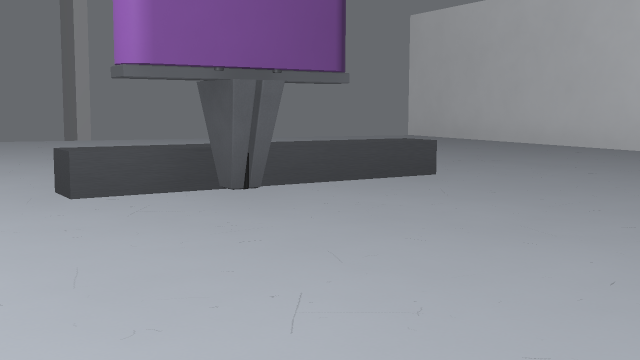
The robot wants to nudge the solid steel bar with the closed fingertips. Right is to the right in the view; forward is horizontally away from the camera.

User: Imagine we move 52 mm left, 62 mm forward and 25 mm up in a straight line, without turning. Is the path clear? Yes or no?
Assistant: No
